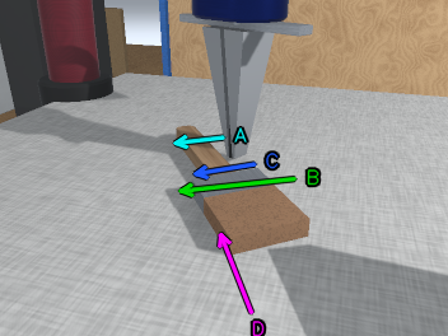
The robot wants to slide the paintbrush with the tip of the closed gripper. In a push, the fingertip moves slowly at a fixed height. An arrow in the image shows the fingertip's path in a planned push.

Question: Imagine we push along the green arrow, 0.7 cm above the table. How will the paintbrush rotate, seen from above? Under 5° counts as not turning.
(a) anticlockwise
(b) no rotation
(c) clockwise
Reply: c
